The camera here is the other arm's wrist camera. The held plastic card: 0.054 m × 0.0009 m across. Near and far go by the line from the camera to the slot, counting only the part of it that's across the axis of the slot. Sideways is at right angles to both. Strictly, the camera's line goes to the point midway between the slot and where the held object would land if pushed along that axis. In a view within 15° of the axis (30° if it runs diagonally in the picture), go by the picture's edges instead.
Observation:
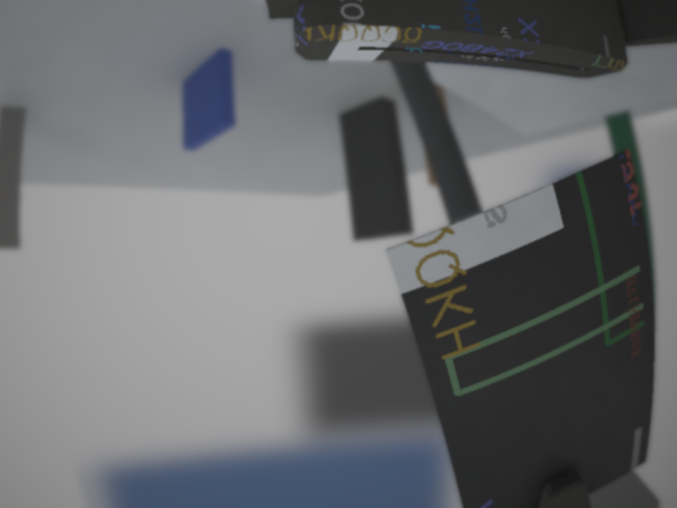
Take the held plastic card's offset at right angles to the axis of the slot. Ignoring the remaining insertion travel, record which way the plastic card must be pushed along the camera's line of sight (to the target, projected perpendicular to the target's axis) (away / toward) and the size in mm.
Away, 6 mm

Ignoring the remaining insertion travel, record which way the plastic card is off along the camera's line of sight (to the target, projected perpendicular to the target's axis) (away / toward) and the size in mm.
Toward, 6 mm

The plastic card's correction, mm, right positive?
-4 mm

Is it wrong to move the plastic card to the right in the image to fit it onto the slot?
Yes

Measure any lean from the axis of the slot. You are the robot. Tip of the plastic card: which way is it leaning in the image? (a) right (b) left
b

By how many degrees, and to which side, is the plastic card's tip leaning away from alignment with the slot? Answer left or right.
17 degrees, left

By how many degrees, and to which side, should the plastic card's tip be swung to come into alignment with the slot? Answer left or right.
17 degrees, right
